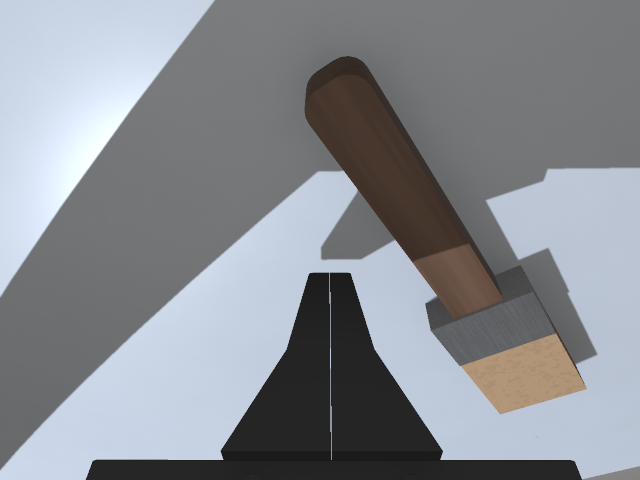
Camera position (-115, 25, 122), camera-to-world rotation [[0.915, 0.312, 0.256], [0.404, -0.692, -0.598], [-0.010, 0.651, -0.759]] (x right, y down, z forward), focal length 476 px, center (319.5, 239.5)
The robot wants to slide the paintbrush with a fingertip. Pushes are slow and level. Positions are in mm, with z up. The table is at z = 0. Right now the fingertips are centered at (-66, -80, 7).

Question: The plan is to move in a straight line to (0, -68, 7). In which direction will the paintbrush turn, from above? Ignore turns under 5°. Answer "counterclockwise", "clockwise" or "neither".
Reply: neither
